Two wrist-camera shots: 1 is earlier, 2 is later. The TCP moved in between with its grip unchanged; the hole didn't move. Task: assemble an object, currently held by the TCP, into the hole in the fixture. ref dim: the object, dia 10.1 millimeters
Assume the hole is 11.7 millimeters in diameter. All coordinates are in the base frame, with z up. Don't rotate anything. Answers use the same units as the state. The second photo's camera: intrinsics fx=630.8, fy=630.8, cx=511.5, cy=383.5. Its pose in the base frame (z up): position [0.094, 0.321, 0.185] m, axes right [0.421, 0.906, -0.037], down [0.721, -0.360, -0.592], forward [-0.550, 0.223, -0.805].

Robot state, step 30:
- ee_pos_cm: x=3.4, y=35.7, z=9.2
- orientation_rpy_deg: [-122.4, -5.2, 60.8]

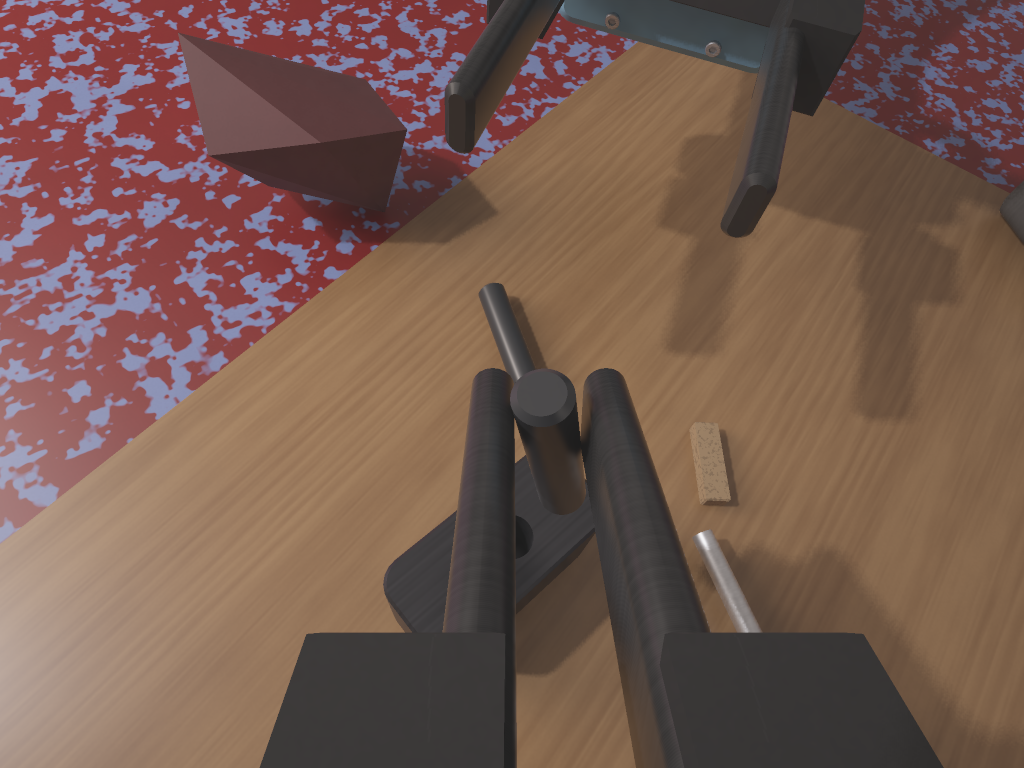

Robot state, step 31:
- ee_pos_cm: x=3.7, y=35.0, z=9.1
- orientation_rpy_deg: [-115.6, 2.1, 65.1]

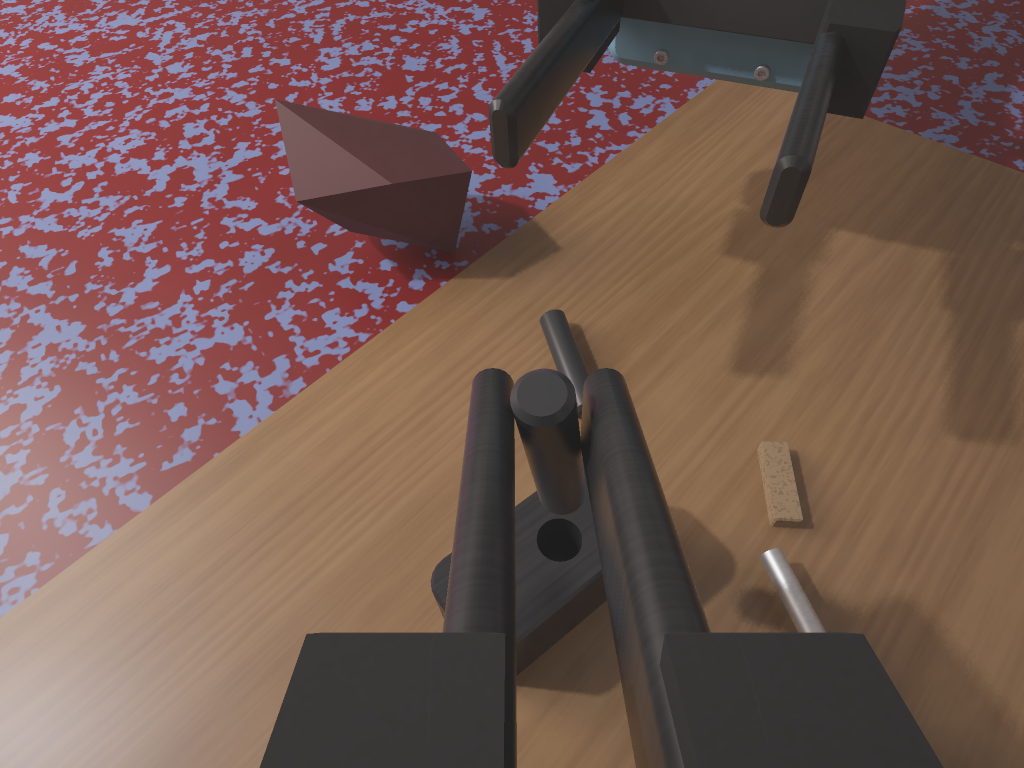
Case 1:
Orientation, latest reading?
[-115.6, 2.1, 65.1]
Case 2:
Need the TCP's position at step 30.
x=3.4, y=35.7, z=9.2
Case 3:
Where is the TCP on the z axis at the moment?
9.1
